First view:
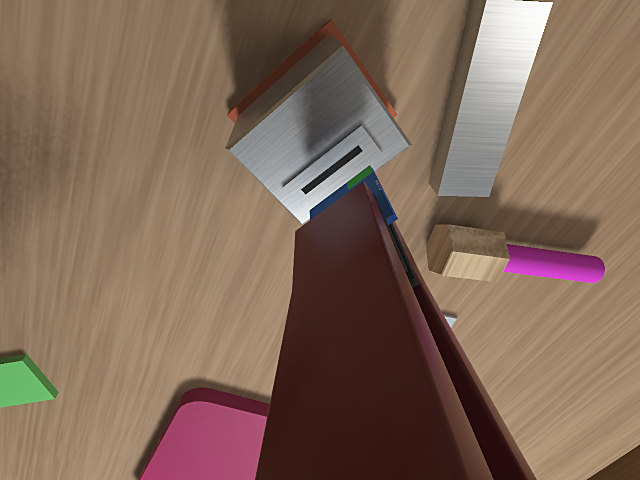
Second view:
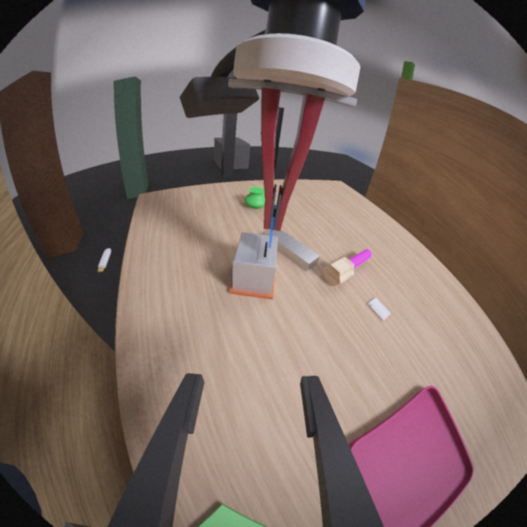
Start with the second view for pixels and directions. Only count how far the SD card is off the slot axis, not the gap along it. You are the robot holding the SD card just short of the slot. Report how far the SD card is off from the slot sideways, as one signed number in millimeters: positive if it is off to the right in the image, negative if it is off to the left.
+3.0 mm
